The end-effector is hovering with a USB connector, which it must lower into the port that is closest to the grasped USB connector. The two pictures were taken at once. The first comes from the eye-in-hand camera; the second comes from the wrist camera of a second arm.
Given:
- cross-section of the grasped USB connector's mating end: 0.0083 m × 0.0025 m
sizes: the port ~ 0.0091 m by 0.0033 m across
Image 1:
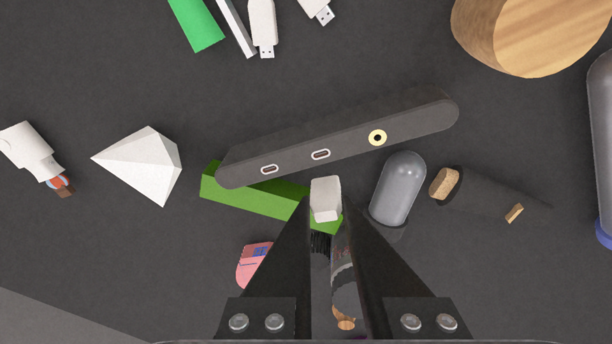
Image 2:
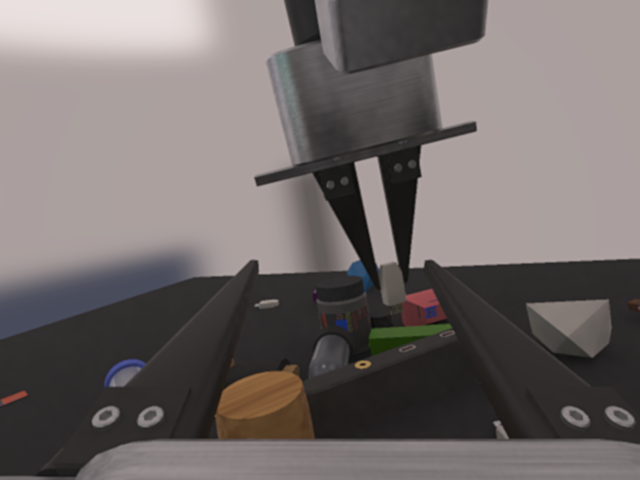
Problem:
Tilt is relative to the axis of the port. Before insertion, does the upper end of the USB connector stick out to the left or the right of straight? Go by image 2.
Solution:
left
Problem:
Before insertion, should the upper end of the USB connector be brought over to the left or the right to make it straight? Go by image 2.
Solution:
right
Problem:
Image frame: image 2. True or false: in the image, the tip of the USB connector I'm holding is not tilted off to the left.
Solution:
True
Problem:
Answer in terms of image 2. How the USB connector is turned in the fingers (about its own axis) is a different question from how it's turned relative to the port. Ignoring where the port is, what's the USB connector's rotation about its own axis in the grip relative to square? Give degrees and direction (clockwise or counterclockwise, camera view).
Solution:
13° counterclockwise
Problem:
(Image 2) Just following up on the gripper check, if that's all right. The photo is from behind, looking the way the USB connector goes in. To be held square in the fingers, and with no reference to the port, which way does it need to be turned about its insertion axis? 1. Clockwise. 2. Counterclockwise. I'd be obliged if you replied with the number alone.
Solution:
1
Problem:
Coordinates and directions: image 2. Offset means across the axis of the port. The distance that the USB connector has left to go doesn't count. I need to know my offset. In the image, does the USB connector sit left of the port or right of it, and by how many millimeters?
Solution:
Left of it, 3.3 mm
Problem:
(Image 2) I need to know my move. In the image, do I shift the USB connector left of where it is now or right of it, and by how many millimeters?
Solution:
Right of it, 3.3 mm
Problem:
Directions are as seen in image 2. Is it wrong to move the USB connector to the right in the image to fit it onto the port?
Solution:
No
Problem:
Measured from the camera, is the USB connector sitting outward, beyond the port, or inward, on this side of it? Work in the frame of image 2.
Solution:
Inward
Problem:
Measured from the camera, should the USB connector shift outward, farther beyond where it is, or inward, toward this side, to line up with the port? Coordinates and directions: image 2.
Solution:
Outward
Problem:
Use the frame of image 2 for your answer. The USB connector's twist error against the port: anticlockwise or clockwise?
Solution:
The twist error is clockwise.
